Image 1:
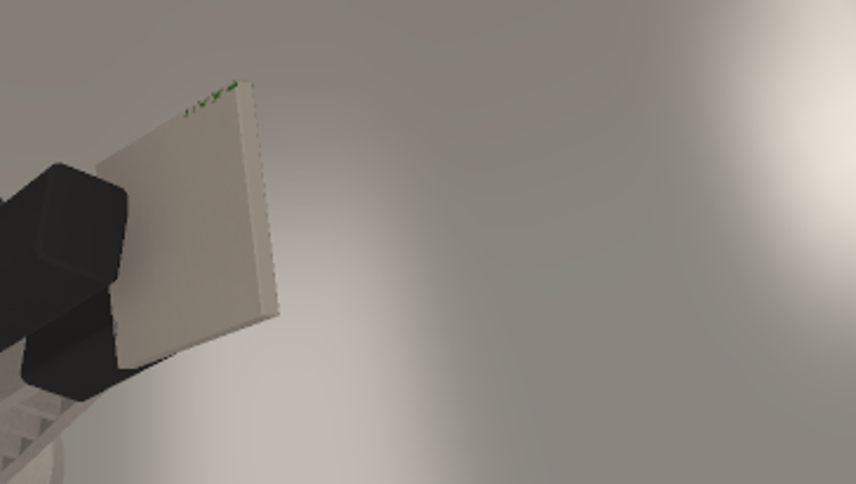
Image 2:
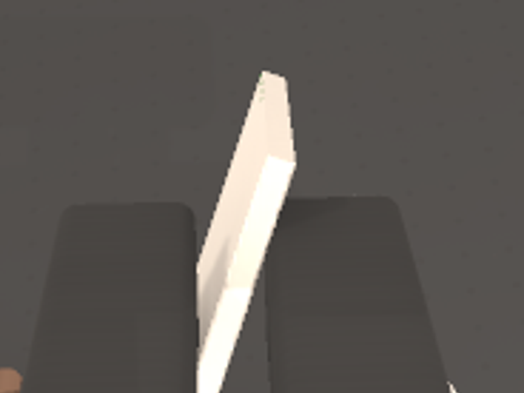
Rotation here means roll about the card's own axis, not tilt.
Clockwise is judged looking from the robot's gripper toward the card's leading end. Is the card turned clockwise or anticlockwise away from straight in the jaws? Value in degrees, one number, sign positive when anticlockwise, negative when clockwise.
-20
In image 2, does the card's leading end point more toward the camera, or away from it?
Away
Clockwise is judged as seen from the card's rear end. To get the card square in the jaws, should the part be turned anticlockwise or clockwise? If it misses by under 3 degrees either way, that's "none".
Anticlockwise
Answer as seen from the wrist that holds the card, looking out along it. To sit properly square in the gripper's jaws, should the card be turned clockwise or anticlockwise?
Anticlockwise
